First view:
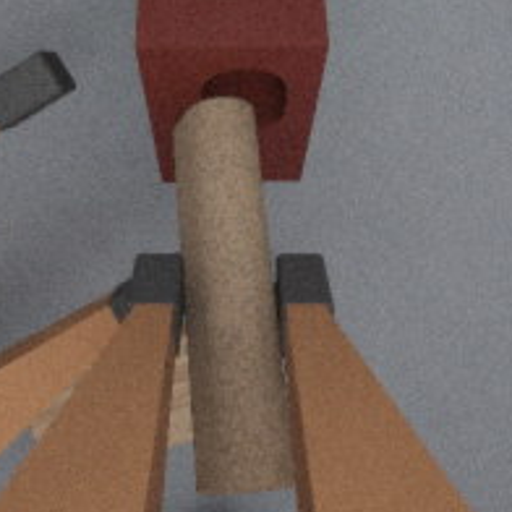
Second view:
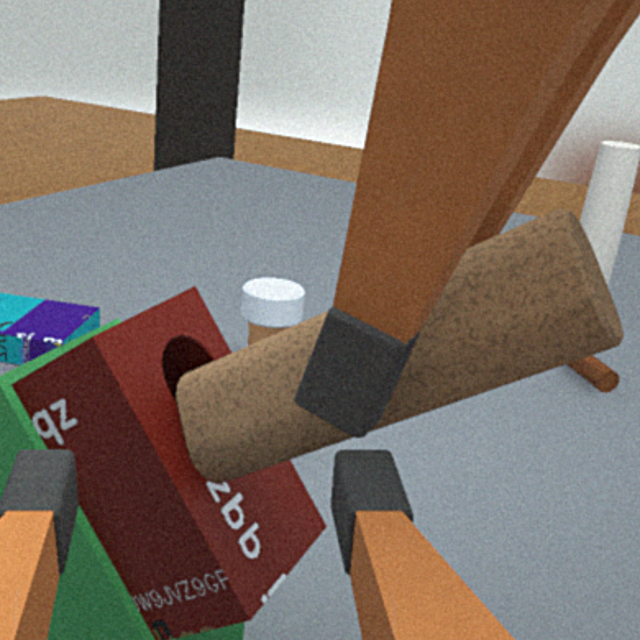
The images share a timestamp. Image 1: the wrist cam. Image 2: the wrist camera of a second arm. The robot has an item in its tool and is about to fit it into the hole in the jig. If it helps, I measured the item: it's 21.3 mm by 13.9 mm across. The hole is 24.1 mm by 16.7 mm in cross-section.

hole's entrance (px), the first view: x=243, y=103
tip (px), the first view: x=212, y=119
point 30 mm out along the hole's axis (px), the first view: x=247, y=243
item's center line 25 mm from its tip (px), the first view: x=222, y=233
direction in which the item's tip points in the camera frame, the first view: [-0.09, -0.92, 0.38]
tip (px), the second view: x=202, y=428
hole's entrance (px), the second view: x=204, y=394
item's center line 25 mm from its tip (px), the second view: x=316, y=383
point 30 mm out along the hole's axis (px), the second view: x=331, y=334
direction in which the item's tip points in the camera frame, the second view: [-0.77, 0.34, 0.53]
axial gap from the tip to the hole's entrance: 1 mm
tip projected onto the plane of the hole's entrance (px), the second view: x=199, y=430
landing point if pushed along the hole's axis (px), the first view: x=212, y=116

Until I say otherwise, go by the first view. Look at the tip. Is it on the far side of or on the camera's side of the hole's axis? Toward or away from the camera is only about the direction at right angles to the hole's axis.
far side

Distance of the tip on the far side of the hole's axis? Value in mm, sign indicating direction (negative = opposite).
+5

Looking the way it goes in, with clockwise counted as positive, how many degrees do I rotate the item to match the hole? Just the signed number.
-24

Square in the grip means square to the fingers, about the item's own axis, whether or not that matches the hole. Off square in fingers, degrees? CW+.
+24°

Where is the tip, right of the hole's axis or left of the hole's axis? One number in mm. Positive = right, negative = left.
-7

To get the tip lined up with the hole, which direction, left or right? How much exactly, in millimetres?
7 mm right

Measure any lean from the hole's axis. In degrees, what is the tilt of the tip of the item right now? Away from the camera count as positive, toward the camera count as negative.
-2°

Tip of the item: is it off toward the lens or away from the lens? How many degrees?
Toward the lens, 2°

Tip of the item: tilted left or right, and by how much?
Left by 4°

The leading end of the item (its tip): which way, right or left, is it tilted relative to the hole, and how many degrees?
Left, 4°

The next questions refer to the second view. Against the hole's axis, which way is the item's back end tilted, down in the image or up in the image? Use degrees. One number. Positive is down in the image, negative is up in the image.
+2

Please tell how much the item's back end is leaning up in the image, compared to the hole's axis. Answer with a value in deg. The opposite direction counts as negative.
-2
